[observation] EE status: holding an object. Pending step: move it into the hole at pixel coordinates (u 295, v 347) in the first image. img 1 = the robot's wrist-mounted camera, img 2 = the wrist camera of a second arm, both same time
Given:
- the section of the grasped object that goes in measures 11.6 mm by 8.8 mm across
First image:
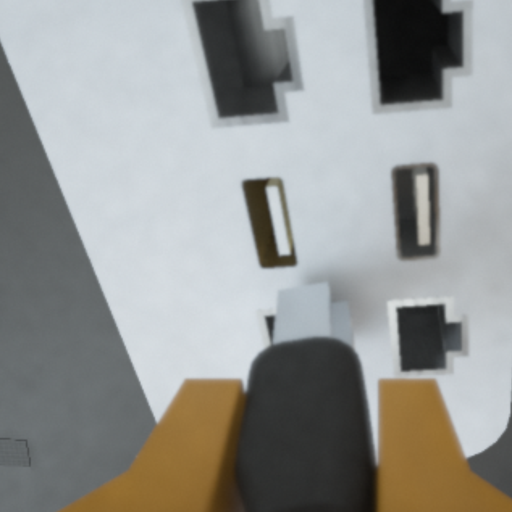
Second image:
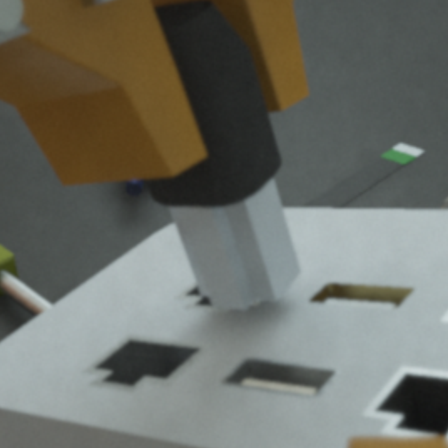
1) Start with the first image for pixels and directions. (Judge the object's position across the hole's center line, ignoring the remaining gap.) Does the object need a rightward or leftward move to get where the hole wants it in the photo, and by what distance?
Leftward, 1.5 mm

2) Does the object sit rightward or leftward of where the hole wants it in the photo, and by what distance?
Rightward, 1.5 mm

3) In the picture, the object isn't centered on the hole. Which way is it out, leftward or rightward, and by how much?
Rightward, 1.5 mm

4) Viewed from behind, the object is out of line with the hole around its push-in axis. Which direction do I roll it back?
Clockwise

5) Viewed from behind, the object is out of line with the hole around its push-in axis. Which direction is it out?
Counterclockwise

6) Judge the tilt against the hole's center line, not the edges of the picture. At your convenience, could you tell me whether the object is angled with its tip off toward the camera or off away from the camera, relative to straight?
Away

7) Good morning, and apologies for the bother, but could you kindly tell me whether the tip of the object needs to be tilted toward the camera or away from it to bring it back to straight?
Toward

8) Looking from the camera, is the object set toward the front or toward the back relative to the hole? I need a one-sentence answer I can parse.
It is set toward the front.

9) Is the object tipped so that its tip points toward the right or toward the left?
Its tip points toward the left.

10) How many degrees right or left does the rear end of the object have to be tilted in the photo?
5° left.

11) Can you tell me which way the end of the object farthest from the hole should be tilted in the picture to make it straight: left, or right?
Left
